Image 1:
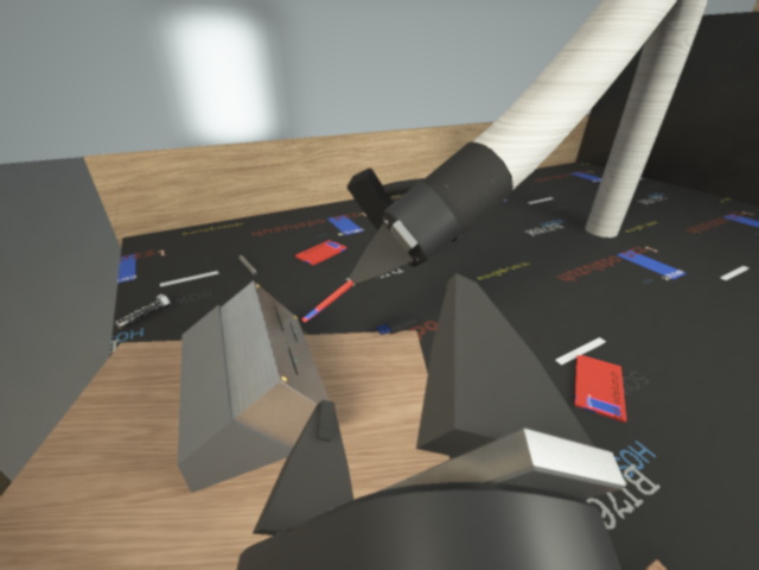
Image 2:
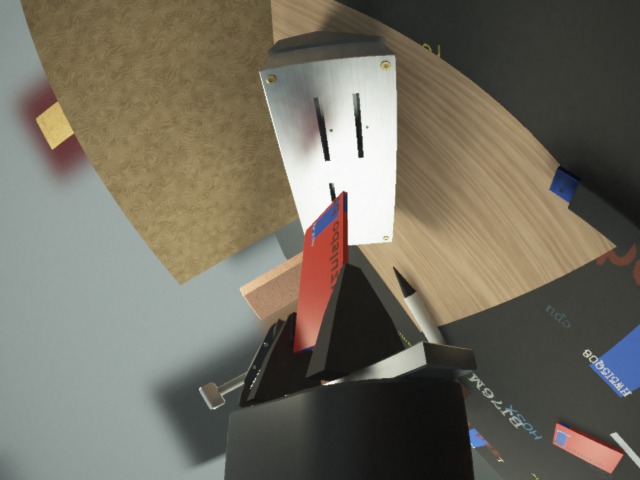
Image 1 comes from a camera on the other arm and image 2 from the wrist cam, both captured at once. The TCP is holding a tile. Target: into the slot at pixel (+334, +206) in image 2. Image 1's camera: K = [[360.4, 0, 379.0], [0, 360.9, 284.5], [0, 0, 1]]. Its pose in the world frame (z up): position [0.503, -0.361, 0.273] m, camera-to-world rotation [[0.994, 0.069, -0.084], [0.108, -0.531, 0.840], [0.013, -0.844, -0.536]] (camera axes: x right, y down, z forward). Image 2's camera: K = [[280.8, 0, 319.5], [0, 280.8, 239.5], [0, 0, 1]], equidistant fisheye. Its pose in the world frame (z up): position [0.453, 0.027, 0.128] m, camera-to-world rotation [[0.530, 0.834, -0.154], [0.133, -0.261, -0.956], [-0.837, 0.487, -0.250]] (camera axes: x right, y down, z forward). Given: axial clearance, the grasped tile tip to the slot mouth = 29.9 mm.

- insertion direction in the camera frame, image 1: [-0.77, 0.63, 0.01]
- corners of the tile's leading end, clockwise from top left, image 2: (343, 189), (347, 192), (309, 231), (305, 230)
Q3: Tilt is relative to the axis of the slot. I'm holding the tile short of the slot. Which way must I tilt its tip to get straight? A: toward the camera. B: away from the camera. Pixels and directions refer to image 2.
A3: B
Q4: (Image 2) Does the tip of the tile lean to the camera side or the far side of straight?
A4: It leans to the camera side, by 5°.
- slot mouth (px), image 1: (291, 357)
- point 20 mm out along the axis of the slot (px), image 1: (310, 342)
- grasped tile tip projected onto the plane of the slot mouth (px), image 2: (325, 179)
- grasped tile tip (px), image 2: (324, 212)
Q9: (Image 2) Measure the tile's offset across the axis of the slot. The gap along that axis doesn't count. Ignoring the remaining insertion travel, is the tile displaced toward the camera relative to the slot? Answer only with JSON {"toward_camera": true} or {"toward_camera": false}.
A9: {"toward_camera": true}
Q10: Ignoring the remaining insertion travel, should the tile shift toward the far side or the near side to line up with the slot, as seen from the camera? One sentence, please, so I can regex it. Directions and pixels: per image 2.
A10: It should shift toward the far side.
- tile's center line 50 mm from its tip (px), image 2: (319, 295)
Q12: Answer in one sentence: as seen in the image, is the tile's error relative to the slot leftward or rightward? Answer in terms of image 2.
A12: Its error is leftward.
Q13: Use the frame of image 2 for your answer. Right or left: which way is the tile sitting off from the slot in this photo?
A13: left
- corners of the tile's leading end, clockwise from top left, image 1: (302, 319), (314, 312), (316, 314), (304, 322)
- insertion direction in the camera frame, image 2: [0.02, -0.76, 0.65]
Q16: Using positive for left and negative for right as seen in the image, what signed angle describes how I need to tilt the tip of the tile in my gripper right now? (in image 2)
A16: 2°
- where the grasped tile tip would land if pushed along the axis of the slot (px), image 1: (283, 338)
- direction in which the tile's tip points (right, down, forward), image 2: [0.05, -0.81, 0.58]
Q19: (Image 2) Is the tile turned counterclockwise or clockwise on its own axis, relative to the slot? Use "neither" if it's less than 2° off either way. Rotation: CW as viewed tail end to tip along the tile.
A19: clockwise
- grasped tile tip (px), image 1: (309, 316)
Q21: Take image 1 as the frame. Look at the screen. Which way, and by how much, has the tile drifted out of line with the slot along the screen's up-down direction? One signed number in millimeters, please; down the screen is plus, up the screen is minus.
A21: -17.1 mm
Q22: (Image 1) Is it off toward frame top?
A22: Yes
